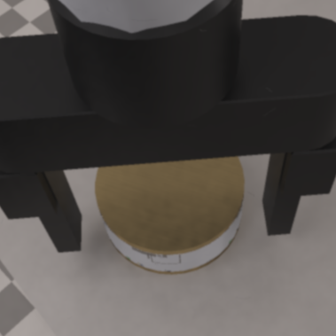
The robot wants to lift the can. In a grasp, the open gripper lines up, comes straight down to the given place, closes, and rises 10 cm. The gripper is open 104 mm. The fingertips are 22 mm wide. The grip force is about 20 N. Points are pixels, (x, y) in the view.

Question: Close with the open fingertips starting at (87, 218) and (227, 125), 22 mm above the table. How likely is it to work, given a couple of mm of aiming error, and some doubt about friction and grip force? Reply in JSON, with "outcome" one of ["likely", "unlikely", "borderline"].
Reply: {"outcome": "likely"}
